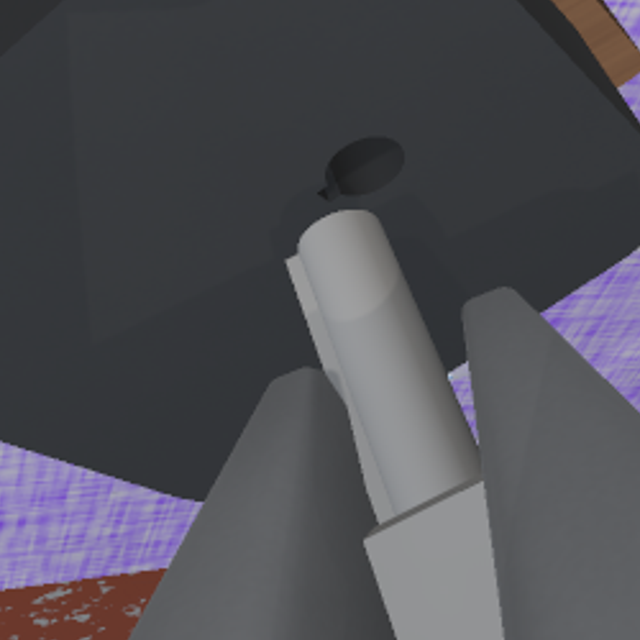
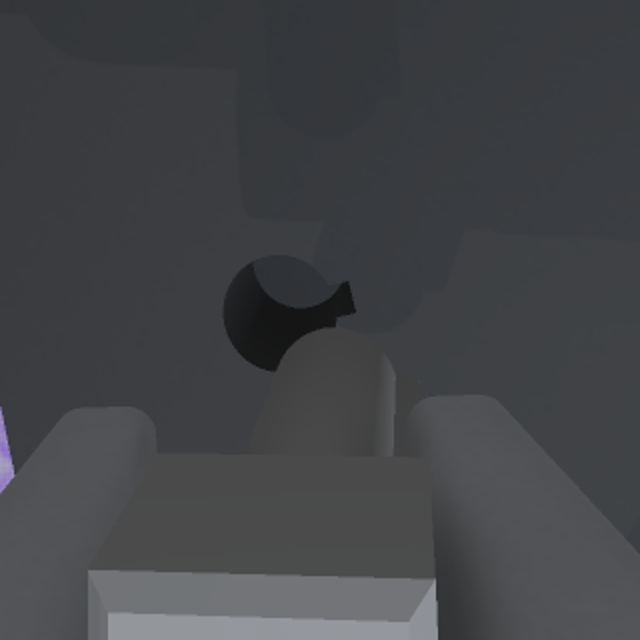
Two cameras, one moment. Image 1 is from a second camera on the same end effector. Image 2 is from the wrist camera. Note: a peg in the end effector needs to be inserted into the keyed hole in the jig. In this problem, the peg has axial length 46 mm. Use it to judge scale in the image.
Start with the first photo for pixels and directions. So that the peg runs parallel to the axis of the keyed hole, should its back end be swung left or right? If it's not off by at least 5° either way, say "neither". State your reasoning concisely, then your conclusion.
Leading end at [339, 238]
30 mm back along its center line: [445, 501]
If it were straight, that would be at [439, 499]
The difference has a component of 4.4 px right
At about 11.58 px/mm, that's 4.4 / 11.58 = 0.4 mm
Its back end leans asin(0.4 / 30) = 1° that way, so its leading end points left
Answer: neither

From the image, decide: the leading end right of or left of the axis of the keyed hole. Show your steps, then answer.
Leading end at [339, 238], keyed hole at [365, 166]
Gap along the axis ≈ 9.6 mm
Pushed straight in, it lands at [314, 173]
Its miss has a component of 49.2 px left
Scale that way ≈ 9.1 px/mm
Offset = 49.2 / 9.1 = 5.4 mm
Answer: left

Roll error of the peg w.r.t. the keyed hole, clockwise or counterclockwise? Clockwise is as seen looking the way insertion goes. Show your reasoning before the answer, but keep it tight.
Across its leading end, its midline runs from [296, 262] to [384, 214]
Matched to the keyed hole, that would run from [301, 266] to [379, 210]
So it's rolled about 12° clockwise
Answer: clockwise

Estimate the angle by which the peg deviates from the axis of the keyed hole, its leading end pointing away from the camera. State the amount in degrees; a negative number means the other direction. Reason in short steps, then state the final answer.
If it were straight, the peg would be seen about 53° from end-on
It's seen about 55° from end-on
Its back end leans 55 - 53 = 2° away from the camera, so its leading end points toward the camera
Answer: -2

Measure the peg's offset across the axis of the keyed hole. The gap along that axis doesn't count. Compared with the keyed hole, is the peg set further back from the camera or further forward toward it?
Further forward
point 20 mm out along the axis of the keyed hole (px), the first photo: [426, 309]
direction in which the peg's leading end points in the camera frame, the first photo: [-0.28, -0.71, 0.65]
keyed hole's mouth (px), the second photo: [279, 313]
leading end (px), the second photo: [335, 392]
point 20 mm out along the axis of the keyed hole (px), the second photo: [249, 393]
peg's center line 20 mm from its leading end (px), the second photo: [315, 497]
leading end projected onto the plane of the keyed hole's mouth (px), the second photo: [341, 353]
